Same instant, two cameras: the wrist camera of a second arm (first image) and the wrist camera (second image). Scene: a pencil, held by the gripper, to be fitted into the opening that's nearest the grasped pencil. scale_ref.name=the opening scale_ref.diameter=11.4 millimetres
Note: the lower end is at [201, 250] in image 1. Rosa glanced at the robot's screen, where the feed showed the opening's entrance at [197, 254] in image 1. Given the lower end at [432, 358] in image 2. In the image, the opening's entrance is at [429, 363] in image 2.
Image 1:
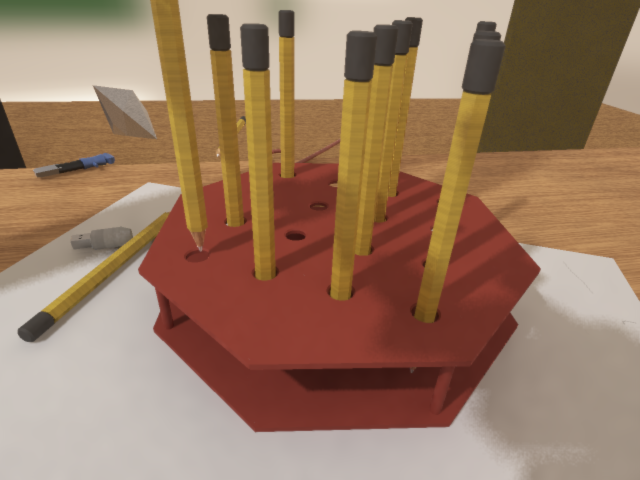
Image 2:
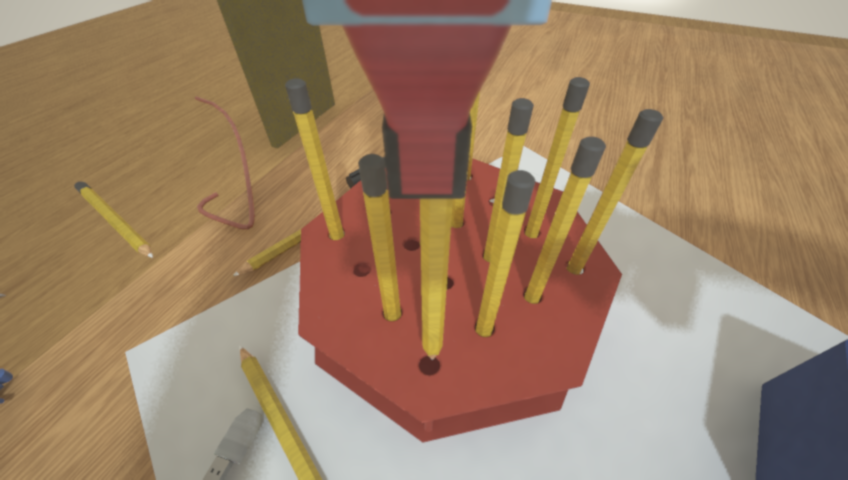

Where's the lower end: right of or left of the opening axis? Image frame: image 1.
Right
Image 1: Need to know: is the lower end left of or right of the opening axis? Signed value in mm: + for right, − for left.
2
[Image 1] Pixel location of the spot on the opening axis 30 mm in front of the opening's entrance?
[189, 200]
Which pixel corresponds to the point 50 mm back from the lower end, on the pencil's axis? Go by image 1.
[186, 154]
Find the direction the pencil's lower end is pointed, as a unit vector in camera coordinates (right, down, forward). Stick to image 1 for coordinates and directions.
[-0.04, 0.85, 0.53]
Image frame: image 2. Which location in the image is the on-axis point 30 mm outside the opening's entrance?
[429, 336]
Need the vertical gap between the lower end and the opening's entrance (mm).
3 mm
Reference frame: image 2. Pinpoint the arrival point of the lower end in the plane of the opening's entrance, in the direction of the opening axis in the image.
[432, 360]
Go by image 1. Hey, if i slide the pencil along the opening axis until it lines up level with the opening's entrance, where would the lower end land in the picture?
[201, 255]
